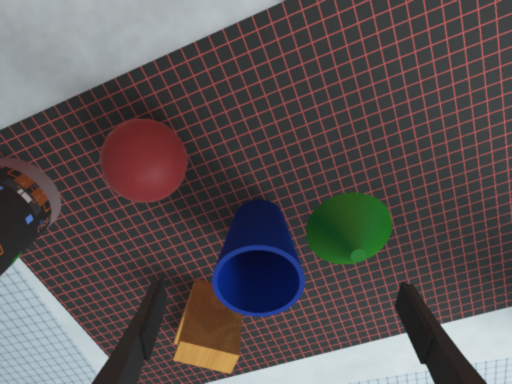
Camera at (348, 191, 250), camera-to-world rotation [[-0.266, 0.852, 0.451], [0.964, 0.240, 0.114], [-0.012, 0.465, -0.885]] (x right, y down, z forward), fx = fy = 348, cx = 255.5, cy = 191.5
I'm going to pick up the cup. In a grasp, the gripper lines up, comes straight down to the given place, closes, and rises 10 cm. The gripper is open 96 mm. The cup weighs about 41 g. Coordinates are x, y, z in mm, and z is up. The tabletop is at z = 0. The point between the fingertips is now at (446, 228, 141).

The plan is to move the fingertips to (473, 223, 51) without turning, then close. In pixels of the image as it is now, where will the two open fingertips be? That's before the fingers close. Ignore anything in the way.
(185, 222) and (327, 224)

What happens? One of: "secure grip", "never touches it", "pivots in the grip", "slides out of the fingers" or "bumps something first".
slides out of the fingers

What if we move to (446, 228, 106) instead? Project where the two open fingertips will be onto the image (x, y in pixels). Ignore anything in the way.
(182, 241) and (373, 243)

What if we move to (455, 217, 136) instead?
(141, 290) and (361, 293)

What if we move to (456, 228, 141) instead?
(162, 306) and (387, 309)

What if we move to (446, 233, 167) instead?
(162, 345) and (435, 349)

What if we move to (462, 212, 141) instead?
(123, 310) and (346, 313)

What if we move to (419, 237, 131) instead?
(203, 229) and (438, 232)

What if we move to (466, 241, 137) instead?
(190, 321) and (401, 324)
